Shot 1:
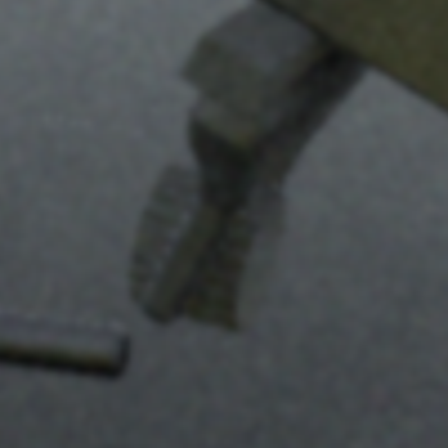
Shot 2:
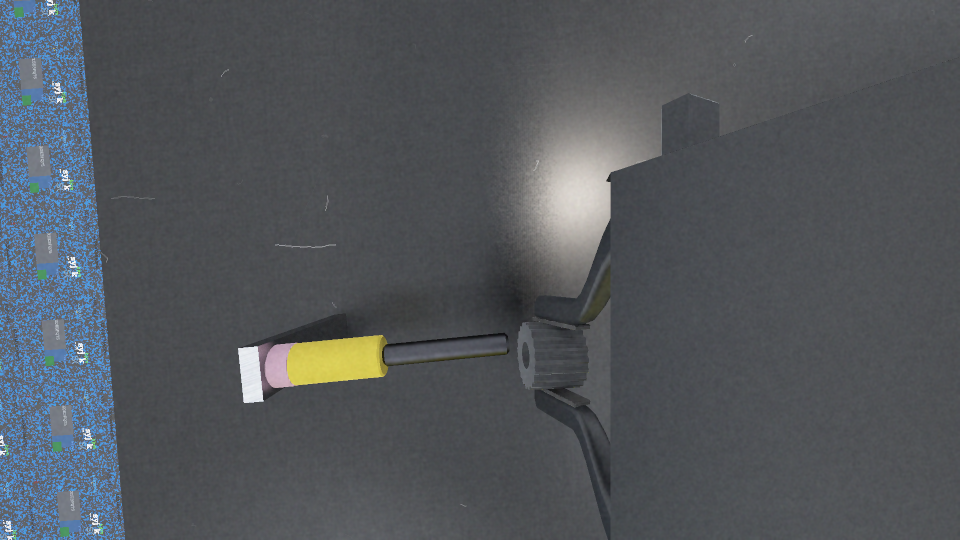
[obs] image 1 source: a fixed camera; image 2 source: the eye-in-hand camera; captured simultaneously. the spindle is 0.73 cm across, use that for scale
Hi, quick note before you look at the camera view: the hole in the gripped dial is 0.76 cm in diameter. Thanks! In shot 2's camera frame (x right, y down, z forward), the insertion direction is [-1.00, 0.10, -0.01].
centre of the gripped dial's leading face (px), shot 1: (155, 233)
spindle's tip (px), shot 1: (125, 354)
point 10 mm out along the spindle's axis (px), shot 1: (199, 364)
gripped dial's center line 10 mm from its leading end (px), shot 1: (227, 254)
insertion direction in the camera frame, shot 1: [-0.98, -0.13, 0.13]
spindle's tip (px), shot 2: (508, 343)
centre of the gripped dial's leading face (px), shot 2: (525, 355)
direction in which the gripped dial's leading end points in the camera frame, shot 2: [-0.99, 0.00, -0.14]
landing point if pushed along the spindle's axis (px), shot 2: (514, 356)
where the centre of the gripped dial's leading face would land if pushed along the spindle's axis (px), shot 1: (131, 230)
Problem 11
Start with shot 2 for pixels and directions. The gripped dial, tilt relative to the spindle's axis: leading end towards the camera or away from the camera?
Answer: towards
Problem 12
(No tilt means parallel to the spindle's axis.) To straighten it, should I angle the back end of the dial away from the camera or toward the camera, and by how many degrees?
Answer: Toward the camera, 8 degrees
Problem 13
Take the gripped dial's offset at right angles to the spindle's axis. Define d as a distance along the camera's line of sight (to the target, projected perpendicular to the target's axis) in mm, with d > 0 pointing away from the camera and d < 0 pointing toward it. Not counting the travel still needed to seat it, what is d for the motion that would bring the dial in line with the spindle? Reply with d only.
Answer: 17.0
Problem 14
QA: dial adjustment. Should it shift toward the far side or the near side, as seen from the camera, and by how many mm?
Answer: Far side, 17.0 mm
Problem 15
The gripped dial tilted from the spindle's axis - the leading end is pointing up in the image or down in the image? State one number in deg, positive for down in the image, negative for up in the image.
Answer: -4
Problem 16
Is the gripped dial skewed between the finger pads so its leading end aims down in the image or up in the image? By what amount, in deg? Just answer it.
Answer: 0°
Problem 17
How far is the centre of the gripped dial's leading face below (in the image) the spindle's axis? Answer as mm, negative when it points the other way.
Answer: 4.1
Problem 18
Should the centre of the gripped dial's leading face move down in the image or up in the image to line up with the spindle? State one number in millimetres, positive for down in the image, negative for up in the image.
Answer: -4.1
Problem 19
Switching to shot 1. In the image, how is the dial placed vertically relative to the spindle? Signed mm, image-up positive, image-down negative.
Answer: +16.3 mm
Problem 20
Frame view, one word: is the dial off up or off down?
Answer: up
